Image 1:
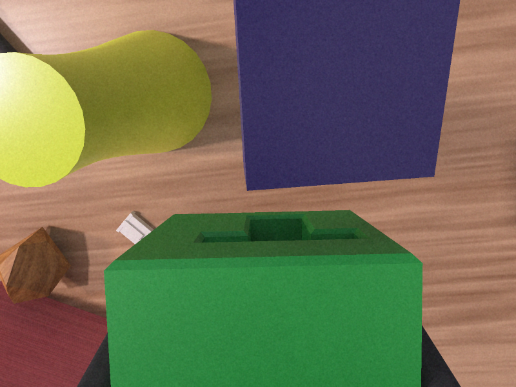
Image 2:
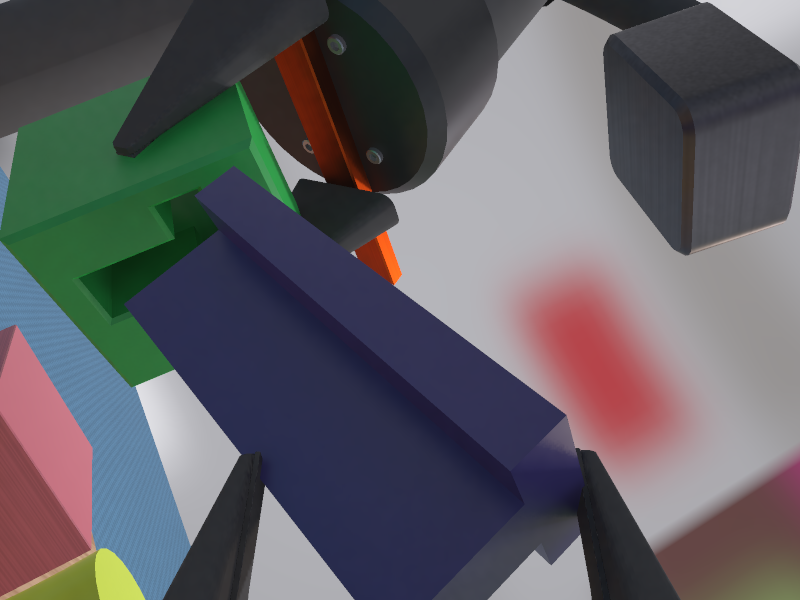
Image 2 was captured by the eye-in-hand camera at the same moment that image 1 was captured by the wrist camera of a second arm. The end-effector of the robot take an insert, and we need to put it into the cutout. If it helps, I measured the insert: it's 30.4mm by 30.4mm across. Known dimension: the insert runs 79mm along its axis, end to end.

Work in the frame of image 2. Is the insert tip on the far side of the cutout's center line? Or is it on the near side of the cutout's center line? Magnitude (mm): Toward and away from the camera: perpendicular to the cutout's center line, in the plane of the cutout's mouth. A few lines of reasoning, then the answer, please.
Image 2: tip at [208, 272], cutout at [163, 274]
Image 1: tip at [321, 149], cutout at [278, 225]
Let g be the gap along the axis, d the offset away from image 2's camera, and s the offset to the right in image 2
s ≈ 8.8 mm
In image 2 it looks 0.4 mm out along the axis: 0.61 g + 0.79 d - 0.03 s = 0.4
In image 1 it looks 14.3 mm out along the axis: 0.99 g + 0.05 d - 0.16 s = 14.3
Solving: g = 16.5 mm, d = -11.9 mm
Answer: 11.9 mm to the near side

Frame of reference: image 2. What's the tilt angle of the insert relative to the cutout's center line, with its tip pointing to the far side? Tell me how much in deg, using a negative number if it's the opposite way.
7

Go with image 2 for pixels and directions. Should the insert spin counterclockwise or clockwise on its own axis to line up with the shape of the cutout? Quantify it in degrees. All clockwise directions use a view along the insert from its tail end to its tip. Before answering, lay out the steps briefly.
Across its tip, its midline runs from [143, 324] to [270, 223]
Matched to the cutout, that would run from [140, 320] to [272, 228]
So it's rolled about 4° counterclockwise
Answer: 4 degrees clockwise

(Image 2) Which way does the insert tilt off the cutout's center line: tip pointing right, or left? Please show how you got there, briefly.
Tip at [208, 272]
50 mm back along its center line: [359, 424]
If it were straight, that would be at [245, 489]
The difference has a component of 120.5 px right
At about 7.0 px/mm, that's 120.5 / 7.0 = 17.2 mm
Its tail end leans asin(17.2 / 50) = 20° that way, so its tip points left
Answer: Left
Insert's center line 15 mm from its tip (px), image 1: [323, 68]
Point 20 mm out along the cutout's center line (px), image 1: [276, 134]
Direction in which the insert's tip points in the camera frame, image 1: [0.04, 0.89, 0.46]
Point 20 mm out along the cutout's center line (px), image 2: [169, 336]
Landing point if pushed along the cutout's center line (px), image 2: [200, 223]
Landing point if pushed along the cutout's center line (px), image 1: [322, 235]
